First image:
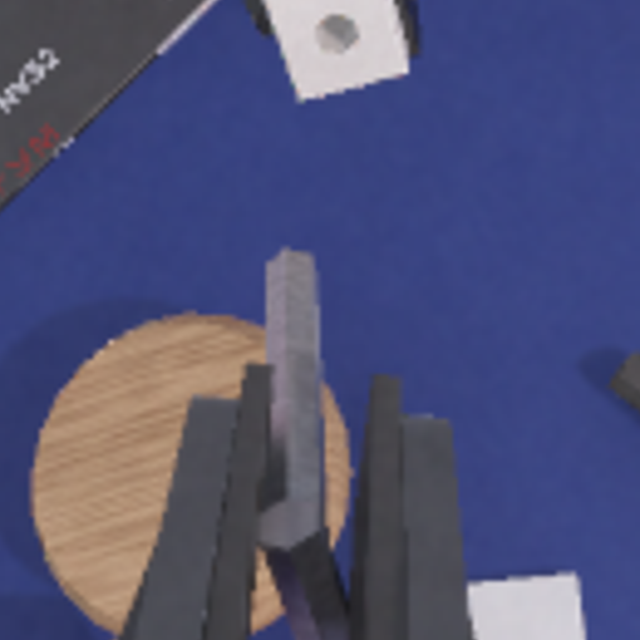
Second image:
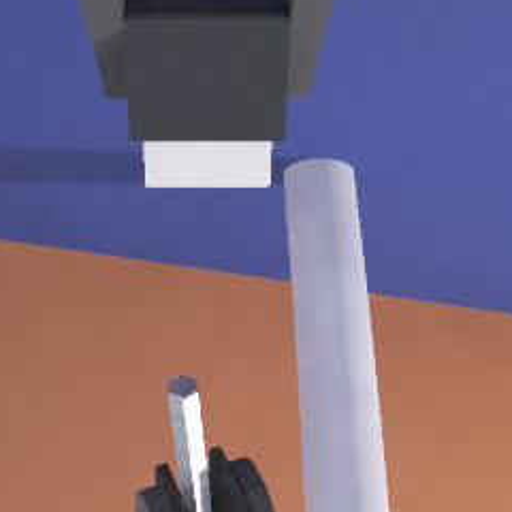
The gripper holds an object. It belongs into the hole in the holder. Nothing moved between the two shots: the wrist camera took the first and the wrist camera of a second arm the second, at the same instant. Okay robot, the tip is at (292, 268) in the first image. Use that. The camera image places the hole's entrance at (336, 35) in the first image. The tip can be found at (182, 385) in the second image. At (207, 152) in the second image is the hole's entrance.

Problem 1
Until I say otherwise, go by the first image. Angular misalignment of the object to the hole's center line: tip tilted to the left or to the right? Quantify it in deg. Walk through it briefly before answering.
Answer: Tip at (292, 268)
30 mm back along its center line: (295, 471)
If it were straight, that would be at (271, 479)
The difference has a component of 22.9 px to the right
At about 12.12 px/mm, that's 22.9 / 12.12 = 1.9 mm
Its rear end leans asin(1.9 / 30) = 4° that way, so its tip points to the left
Final answer: left, 4°
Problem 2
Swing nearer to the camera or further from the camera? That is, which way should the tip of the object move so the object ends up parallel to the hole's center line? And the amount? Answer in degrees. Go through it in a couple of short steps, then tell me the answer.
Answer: Tip at (292, 268)
30 mm back along its center line: (295, 471)
If it were straight, that would be at (271, 479)
The difference has a component of 9.3 px nearer to the camera
At about 8.62 px/mm, that's 9.3 / 8.62 = 1.1 mm
Its rear end leans asin(1.1 / 30) = 2° that way, so its tip points further from the camera
Final answer: nearer, 2°
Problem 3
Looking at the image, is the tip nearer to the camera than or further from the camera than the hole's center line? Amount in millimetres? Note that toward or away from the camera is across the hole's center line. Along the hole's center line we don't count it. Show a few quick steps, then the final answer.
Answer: The first image: tip at (292, 268), hole at (336, 35)
The second image: tip at (182, 385), hole at (207, 152)
Let g be the gap along the axis, d the offset away from the first image's camera, and s the offset to the right in the first image
s ≈ -2.9 mm
In the first image it looks 23.6 mm out along the axis: 0.43 g + 0.9 d + 0.02 s = 23.6
In the second image it looks 36.6 mm out along the axis: 0.84 g - 0.51 d - 0.2 s = 36.6
Solving: g = 45.6 mm, d = 4.5 mm
Final answer: further, 4.5 mm
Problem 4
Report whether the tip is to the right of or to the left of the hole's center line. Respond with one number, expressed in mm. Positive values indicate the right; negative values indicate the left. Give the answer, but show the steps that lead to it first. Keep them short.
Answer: Tip at (292, 268), hole at (336, 35)
Gap along the axis ≈ 45.7 mm
Pushed straight in, it lands at (311, 65)
Its miss has a component of 21.8 px to the left
Scale that way ≈ 7.66 px/mm
Offset = 21.8 / 7.66 = 2.8 mm
Final answer: -2.8
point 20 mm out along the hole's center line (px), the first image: (331, 109)
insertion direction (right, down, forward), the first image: [0.06, -0.59, 0.81]
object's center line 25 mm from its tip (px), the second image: (195, 492)
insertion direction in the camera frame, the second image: [-0.02, -0.87, -0.48]
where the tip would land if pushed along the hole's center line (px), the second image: (175, 139)
